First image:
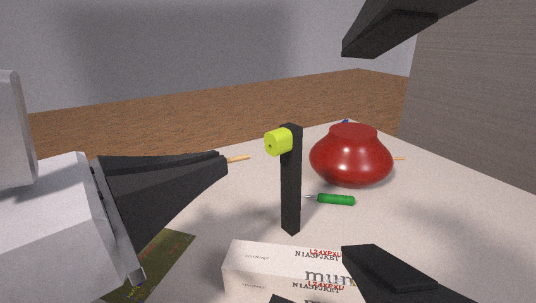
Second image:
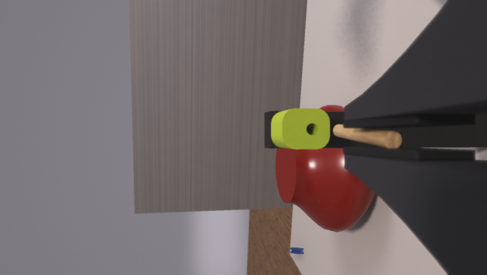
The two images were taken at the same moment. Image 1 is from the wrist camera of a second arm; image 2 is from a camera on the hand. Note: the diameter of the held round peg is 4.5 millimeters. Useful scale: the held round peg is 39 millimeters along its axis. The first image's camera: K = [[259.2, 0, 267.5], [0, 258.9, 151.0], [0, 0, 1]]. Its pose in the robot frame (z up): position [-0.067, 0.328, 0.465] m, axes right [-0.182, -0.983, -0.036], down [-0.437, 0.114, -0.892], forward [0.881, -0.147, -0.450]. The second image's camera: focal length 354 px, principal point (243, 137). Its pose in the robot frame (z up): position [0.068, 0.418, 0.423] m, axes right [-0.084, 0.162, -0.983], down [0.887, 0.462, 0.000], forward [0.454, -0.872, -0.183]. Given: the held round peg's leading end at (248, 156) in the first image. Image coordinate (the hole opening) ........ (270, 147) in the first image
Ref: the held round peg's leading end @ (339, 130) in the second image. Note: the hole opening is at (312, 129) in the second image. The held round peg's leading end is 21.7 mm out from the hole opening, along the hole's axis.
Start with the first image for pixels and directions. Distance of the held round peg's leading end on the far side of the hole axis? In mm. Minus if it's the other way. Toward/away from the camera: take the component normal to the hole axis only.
1.7

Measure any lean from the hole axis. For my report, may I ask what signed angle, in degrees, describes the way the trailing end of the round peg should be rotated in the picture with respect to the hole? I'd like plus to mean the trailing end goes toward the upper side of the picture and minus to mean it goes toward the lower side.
-8.3°
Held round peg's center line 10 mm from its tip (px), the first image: (237, 158)
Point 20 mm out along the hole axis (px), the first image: (251, 154)
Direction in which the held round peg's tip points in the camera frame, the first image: [0.83, -0.17, 0.53]
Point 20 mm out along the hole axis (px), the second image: (333, 127)
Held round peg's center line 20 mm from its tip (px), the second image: (361, 134)
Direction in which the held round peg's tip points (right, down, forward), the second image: [-0.06, -0.08, 0.99]
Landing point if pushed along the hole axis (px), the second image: (315, 131)
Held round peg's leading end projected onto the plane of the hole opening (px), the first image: (269, 148)

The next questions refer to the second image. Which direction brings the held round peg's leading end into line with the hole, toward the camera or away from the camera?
Toward
